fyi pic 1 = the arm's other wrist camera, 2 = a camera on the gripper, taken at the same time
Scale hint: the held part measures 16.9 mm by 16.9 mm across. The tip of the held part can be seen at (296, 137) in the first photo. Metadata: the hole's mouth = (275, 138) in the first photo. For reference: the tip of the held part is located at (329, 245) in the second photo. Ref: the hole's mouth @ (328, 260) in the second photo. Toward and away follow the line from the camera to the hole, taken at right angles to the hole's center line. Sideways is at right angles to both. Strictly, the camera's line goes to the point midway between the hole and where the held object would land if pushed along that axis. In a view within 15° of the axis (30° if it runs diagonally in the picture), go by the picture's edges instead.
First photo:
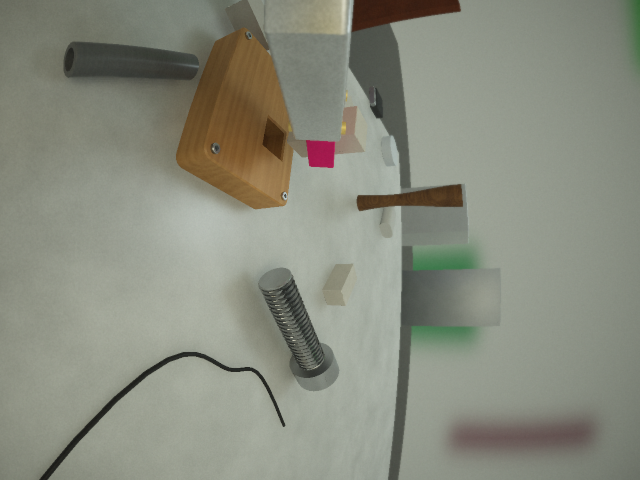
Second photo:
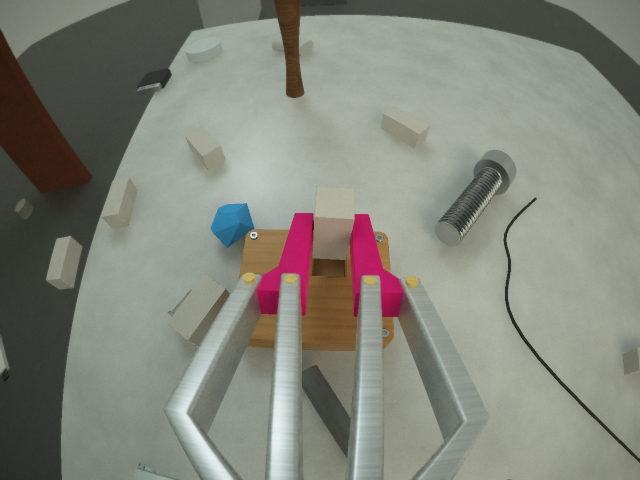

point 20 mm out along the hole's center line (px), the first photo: (307, 131)
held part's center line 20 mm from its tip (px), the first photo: (330, 132)
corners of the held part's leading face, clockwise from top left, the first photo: (291, 115), (306, 132), (301, 157), (286, 142)
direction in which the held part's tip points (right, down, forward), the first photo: [-0.90, -0.02, 0.43]
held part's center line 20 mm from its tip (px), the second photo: (331, 223)
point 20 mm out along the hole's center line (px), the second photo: (329, 242)
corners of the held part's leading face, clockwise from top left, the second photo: (313, 231), (345, 232), (345, 260), (312, 258)
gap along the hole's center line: 11.9 mm
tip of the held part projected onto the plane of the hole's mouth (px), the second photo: (329, 255)
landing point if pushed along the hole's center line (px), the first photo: (278, 141)
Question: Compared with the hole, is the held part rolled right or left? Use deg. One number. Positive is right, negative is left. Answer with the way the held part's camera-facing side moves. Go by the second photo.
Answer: 0
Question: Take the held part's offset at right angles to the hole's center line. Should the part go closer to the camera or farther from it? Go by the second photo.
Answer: Closer
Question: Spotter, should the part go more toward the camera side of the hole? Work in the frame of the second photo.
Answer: Yes
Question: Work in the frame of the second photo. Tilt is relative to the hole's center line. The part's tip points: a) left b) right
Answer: a
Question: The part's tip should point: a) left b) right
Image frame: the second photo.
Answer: b
